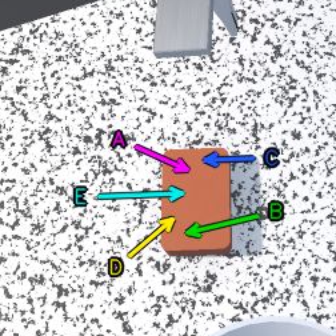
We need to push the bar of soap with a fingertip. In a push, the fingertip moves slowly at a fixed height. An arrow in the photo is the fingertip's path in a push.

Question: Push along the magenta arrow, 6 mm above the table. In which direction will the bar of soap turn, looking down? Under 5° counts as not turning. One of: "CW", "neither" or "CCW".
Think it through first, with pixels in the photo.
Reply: The push goes from [136, 147] to [187, 169].
In the photo, it goes mostly right.
The center of mass is at [197, 201].
The push's line passes above the center of mass.
Pushing right, above the center of mass, turns it clockwise.
Answer: CW
